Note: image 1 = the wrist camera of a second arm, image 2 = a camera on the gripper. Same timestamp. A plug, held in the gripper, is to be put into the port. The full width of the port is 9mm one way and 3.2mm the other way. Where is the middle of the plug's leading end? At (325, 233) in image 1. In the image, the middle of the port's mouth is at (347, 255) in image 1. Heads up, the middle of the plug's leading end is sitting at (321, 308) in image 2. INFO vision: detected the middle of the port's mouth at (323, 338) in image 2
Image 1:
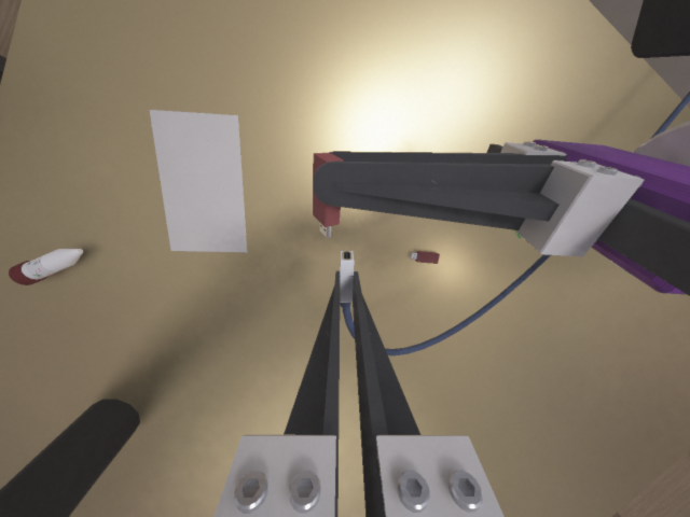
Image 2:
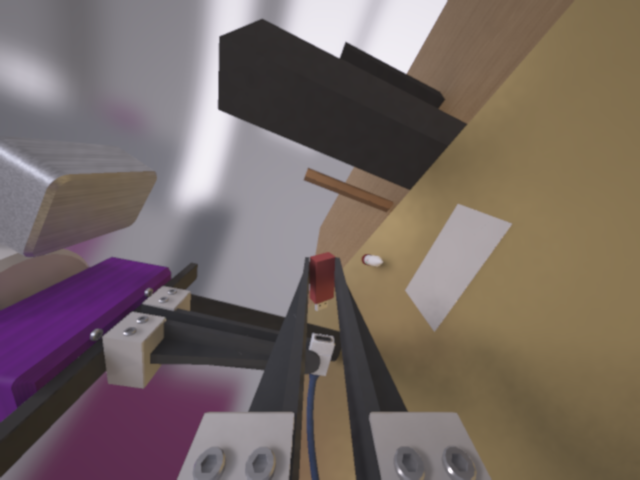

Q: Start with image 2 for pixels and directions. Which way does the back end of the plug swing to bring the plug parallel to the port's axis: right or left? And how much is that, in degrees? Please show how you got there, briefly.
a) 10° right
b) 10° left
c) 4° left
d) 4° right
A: Tip at (321, 308)
30 mm back along its center line: (322, 262)
If it were straight, that would be at (332, 262)
The difference has a component of 9.4 px left
At about 1.87 px/mm, that's 9.4 / 1.87 = 5.0 mm
Its back end leans asin(5.0 / 30) = 10° that way, so its tip points right
Answer: a

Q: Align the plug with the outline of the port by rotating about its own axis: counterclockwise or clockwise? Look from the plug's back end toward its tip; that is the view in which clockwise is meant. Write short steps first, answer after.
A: Across its tip, its midline runs from (315, 310) to (327, 305)
Matched to the port, that would run from (314, 308) to (328, 308)
So it's rolled about 30° counterclockwise
Answer: clockwise

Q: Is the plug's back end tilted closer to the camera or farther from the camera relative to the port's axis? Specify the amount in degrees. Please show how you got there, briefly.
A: If it were straight, the plug would be seen about 55° from end-on
It's seen about 51° from end-on
Its back end leans 55 - 51 = 4° closer to the camera, so its tip points farther from the camera
Answer: 4° closer

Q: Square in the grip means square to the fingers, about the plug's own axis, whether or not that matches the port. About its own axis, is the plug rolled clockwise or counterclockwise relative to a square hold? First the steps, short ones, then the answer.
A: Across its tip, its midline runs from (315, 310) to (327, 305)
Square in the fingers, that would run from (314, 308) to (328, 308)
So it's rolled about 30° counterclockwise
Answer: counterclockwise

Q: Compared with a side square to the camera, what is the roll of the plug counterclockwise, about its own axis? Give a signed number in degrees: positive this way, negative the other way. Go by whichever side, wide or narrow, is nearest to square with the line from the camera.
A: +32

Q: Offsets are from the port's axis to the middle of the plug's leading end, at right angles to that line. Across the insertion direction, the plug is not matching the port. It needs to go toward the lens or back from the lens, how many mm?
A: Toward the lens, 9.5 mm.

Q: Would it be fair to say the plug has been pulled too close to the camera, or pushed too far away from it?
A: pushed
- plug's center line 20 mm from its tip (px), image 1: (326, 191)
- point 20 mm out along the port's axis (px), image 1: (348, 215)
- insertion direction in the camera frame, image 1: [-0.02, 0.90, 0.43]
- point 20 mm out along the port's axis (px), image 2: (331, 309)
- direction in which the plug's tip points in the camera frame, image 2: [-0.02, 0.92, 0.39]
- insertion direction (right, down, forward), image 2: [-0.20, 0.92, 0.33]
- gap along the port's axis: 12.3 mm
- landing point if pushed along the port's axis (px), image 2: (317, 324)
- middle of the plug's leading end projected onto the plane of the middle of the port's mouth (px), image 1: (325, 258)
